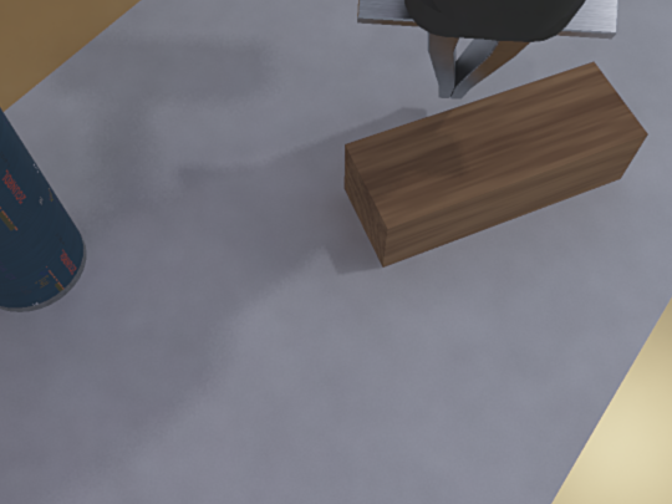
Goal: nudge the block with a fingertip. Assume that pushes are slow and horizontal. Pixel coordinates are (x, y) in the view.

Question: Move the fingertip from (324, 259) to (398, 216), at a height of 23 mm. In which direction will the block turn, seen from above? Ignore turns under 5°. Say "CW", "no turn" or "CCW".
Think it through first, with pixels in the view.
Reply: In the view, it goes mostly right.
The center of mass is at (490, 162). Projected to the push's height, it's at (491, 158).
The push's line passes through the center of mass.
Pushing right, through the center of mass, slides it with almost no turn.
Answer: no turn
